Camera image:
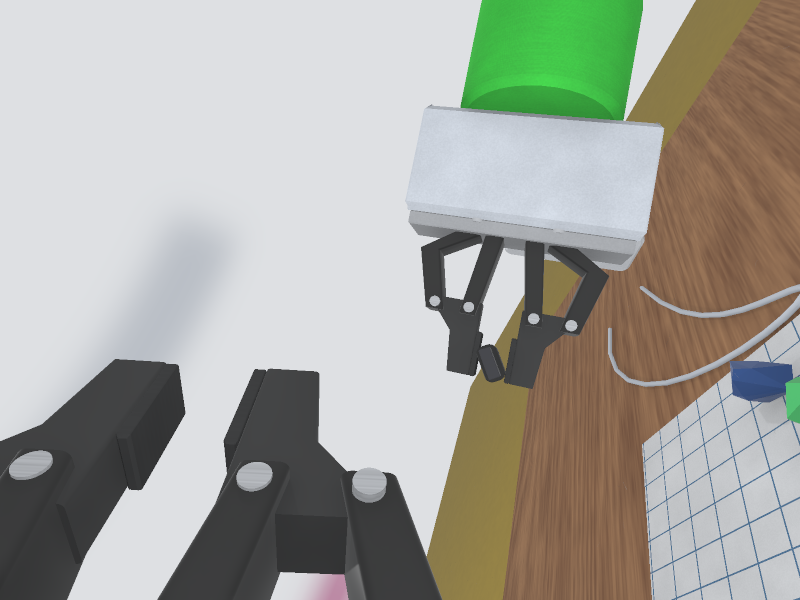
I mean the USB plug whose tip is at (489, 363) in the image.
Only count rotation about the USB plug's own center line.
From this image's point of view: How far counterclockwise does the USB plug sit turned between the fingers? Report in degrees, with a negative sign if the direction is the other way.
31
